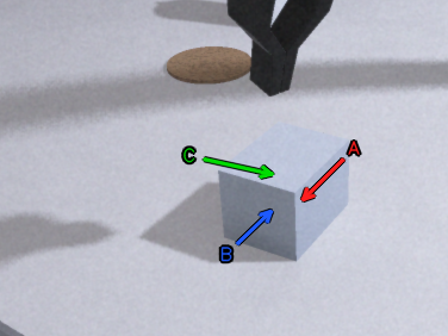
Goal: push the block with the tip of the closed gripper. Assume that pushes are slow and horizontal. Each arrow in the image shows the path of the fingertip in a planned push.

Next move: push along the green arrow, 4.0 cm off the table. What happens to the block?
It slides, and turns counterclockwise by about 10° (seen from above).
